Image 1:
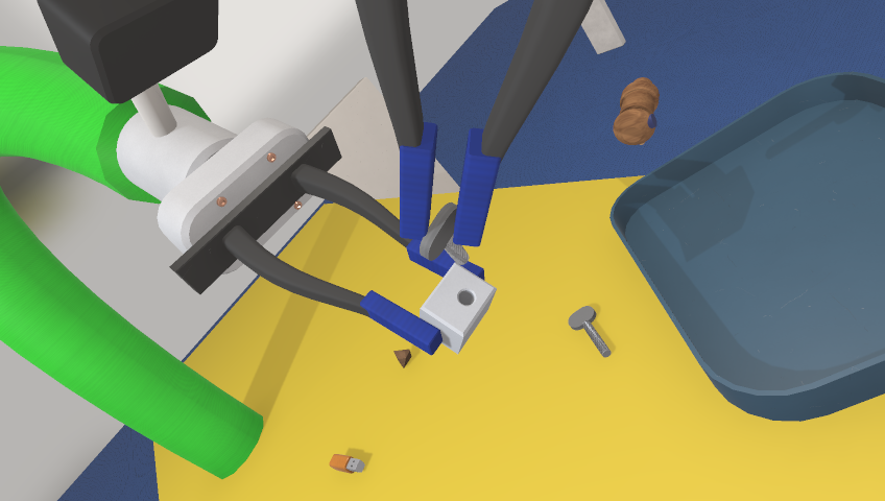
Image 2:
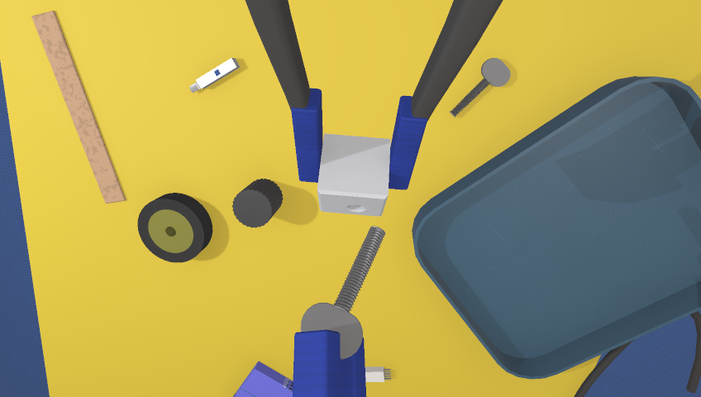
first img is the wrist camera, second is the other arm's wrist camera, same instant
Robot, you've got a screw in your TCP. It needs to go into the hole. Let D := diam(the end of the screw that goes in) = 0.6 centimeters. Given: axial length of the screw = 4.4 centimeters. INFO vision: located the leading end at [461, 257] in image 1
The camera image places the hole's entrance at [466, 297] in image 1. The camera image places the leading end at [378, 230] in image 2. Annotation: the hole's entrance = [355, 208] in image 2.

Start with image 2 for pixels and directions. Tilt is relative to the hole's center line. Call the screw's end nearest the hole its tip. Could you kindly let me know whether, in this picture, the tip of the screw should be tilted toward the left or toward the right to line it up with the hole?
The tip should be tilted toward the left.
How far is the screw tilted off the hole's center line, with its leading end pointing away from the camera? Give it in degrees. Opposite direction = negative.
+7
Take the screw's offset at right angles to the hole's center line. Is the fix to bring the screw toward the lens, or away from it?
Away from the lens, 8.7 mm.
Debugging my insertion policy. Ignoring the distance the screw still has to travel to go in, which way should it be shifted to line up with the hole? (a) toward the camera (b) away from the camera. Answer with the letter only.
b
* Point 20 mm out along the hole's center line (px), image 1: [472, 276]
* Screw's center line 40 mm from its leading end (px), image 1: [439, 228]
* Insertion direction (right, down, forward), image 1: [-0.06, 0.47, 0.88]
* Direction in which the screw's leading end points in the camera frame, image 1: [0.22, 0.24, 0.94]
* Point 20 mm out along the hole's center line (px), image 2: [351, 259]
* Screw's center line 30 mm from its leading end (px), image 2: [341, 308]
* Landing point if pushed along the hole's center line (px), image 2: [379, 201]
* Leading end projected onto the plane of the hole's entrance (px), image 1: [458, 270]
